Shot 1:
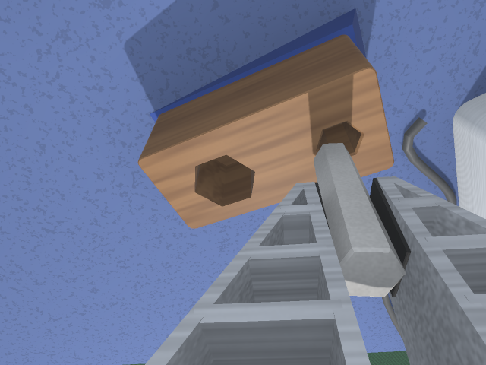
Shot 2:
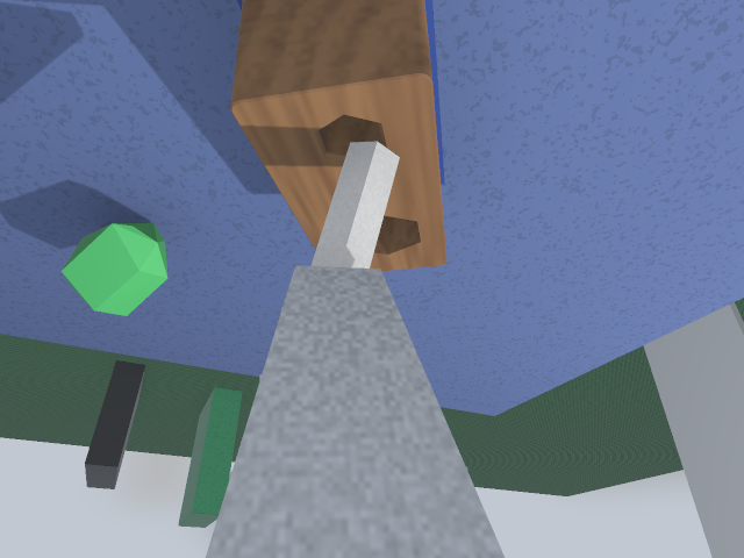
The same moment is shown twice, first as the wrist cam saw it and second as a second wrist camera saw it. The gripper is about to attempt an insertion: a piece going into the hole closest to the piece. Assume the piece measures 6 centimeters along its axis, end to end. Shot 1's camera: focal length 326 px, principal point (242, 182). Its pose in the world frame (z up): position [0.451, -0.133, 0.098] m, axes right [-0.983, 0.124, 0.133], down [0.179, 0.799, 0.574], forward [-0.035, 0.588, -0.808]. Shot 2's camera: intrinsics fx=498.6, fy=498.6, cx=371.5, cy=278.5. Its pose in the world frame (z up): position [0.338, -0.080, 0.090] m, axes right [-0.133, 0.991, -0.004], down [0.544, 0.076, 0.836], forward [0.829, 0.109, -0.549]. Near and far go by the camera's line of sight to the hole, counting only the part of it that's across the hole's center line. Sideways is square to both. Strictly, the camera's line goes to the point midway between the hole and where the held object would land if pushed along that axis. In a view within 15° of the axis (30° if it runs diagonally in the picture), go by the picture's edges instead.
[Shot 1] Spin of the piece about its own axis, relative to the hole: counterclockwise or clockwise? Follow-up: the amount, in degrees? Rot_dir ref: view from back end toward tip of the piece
18° clockwise
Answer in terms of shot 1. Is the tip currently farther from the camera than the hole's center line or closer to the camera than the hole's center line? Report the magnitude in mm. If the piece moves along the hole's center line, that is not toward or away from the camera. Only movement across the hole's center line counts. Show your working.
Shot 1: tip at (332, 158), hole at (339, 142)
Shot 2: tip at (373, 155), hole at (351, 140)
Let g be the gap along the axis, d the offset away from shot 1's camera, and s the offset to the right in shot 1
s ≈ -4.1 mm
In shot 1 it looks 4.2 mm out along the axis: 0.58 g + 0.81 d + 0.02 s = 4.2
In shot 2 it looks 3.3 mm out along the axis: 0.77 g - 0.14 d - 0.62 s = 3.3
Solving: g = 1.7 mm, d = 4.1 mm
Answer: 4.1 mm farther
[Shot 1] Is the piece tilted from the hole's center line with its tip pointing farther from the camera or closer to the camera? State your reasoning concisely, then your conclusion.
If it were straight, the piece would be seen about 37° from end-on
It's seen about 22° from end-on
Its back end leans 37 - 22 = 15° closer to the camera, so its tip points farther from the camera
Answer: farther
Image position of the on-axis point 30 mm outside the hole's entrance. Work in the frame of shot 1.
(363, 202)
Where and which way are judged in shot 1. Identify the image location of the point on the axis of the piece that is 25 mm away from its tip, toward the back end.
(342, 189)
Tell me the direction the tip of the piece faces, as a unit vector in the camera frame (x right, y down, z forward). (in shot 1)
[0.13, -0.42, 0.90]
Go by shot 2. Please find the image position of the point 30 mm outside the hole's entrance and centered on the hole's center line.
(353, 264)
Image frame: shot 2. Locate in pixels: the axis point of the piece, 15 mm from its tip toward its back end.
(356, 213)
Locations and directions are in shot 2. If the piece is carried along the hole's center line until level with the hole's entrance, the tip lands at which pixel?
(373, 149)
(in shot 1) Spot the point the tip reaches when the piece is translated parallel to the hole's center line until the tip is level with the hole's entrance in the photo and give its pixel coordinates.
(331, 155)
